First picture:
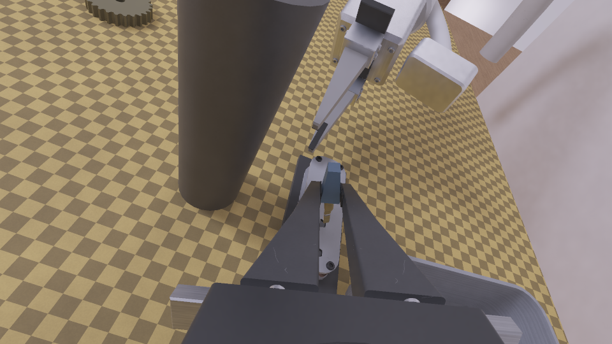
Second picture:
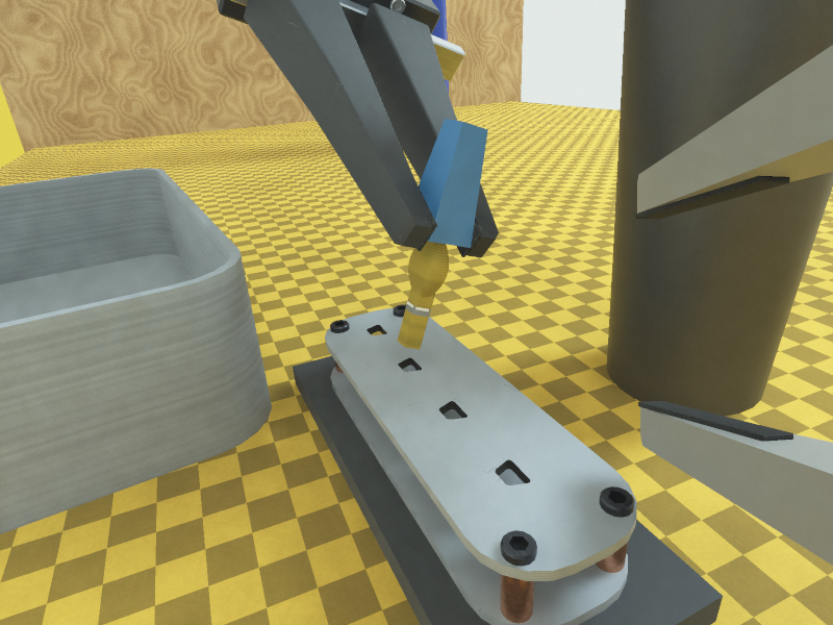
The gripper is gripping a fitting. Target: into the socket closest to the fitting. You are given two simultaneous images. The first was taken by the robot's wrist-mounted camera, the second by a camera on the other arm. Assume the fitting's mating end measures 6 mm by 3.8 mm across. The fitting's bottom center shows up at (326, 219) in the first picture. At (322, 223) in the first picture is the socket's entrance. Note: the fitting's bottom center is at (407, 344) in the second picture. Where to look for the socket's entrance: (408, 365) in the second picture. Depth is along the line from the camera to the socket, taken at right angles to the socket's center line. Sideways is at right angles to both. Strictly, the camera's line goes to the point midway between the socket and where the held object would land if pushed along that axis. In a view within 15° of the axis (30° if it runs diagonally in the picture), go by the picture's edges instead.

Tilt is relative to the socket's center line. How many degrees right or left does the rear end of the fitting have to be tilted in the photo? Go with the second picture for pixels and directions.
18° left.

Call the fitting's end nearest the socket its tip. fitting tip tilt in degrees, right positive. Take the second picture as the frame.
-18

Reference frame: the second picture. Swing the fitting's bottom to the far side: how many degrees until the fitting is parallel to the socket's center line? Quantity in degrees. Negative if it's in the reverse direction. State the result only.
8

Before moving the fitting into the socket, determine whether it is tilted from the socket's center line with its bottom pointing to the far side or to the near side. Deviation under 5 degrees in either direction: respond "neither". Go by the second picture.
Near side

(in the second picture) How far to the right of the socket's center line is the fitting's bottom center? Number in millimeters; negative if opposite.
0.0
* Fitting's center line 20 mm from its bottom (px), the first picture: (329, 200)
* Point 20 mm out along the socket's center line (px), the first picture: (336, 208)
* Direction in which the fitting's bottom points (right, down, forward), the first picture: [-0.03, 0.68, 0.73]
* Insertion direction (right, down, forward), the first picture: [-0.36, 0.60, 0.72]
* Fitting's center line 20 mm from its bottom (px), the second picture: (429, 260)
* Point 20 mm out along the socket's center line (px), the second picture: (403, 286)
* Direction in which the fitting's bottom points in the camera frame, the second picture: [-0.25, 0.93, 0.28]
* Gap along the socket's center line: 5.7 mm
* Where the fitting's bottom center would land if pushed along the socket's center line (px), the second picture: (408, 365)
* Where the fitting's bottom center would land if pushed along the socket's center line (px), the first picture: (322, 223)
